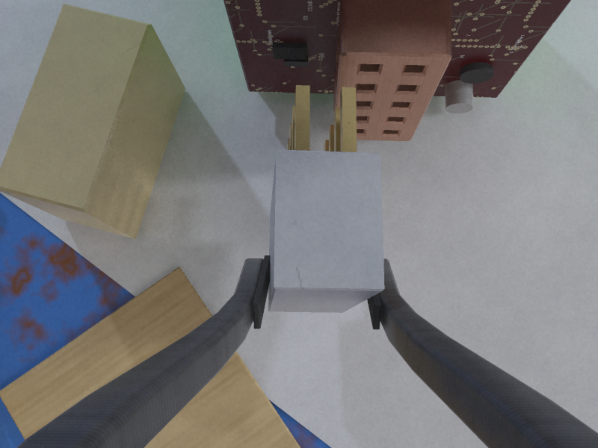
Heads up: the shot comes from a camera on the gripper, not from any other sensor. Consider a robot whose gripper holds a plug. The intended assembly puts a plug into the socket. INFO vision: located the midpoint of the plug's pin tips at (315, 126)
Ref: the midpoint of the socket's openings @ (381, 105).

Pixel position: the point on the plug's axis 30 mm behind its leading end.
(315, 273)
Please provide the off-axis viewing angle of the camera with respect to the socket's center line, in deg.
67°
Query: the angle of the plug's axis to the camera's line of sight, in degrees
66°
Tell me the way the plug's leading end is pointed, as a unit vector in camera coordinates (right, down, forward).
[0.01, -0.97, 0.24]
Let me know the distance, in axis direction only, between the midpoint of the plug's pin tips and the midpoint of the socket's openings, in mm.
6 mm
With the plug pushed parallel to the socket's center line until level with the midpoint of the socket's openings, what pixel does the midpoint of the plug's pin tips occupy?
(316, 100)
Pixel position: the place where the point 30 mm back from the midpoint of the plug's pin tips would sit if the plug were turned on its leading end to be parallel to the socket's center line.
(310, 273)
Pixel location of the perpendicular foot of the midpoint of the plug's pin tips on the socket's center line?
(381, 131)
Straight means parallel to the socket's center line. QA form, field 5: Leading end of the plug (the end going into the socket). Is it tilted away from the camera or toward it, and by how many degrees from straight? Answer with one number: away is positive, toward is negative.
3°
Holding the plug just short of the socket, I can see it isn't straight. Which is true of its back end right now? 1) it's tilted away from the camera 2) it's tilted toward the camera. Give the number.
2
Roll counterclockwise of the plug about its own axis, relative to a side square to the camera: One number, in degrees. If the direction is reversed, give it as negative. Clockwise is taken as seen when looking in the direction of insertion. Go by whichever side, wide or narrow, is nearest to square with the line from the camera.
-6
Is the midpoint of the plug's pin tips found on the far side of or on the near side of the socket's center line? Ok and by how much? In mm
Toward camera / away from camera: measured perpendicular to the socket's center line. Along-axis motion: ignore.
Near side, 2 mm
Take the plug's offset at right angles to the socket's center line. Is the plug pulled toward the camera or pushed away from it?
pulled
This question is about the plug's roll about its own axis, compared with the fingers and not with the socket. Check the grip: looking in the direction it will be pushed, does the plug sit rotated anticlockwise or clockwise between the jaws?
It sits rotated clockwise between the jaws.
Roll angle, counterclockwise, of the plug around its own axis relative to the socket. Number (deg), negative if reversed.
-6
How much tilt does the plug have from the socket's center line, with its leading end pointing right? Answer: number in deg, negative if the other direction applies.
-2
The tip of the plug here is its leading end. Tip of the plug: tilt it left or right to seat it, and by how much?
Right by 2°
